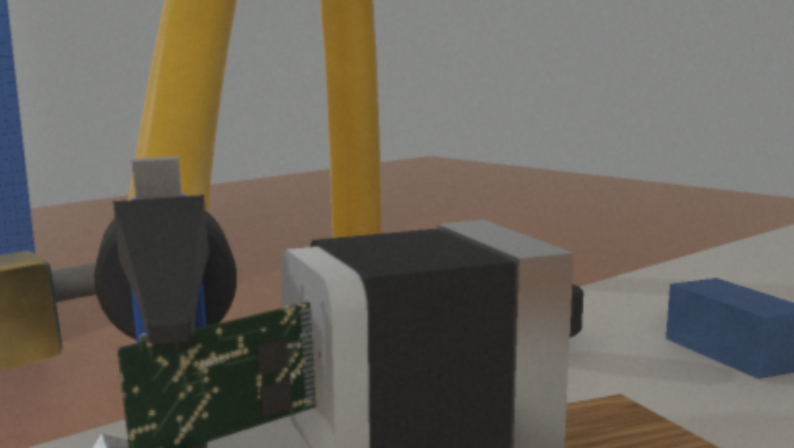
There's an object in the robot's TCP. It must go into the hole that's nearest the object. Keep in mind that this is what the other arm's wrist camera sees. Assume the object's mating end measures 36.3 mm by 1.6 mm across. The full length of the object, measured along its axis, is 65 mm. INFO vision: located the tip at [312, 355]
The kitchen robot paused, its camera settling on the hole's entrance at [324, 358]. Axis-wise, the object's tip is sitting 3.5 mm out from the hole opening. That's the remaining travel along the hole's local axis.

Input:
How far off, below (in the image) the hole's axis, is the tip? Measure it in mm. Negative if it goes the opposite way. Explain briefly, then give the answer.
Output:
Tip at [312, 355], hole at [324, 358]
Gap along the axis ≈ 3.5 mm
Pushed straight in, it lands at [322, 353]
Its miss has a component of 5.3 px toward the top of the picture
Scale that way ≈ 3.07 px/mm
Offset = 5.3 / 3.07 = 1.7 mm
So: -1.7
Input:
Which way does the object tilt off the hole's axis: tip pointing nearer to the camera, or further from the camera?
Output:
Further
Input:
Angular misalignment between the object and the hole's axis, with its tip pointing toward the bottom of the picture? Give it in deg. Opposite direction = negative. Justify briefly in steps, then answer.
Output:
Tip at [312, 355]
50 mm back along its center line: [173, 394]
If it were straight, that would be at [158, 375]
The difference has a component of 20.5 px toward the bottom of the picture
At about 3.31 px/mm, that's 20.5 / 3.31 = 6.2 mm
Its rear end leans asin(6.2 / 50) = 7° that way, so its tip points toward the top of the picture
So: -7
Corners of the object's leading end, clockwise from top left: [308, 301], [310, 302], [316, 407], [313, 405]
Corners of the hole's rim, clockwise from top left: [321, 301], [324, 303], [327, 415], [324, 411]
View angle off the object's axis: 59°
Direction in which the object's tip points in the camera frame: [0.81, -0.20, 0.56]
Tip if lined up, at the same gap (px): [314, 360]
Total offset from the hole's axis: 2.3 mm
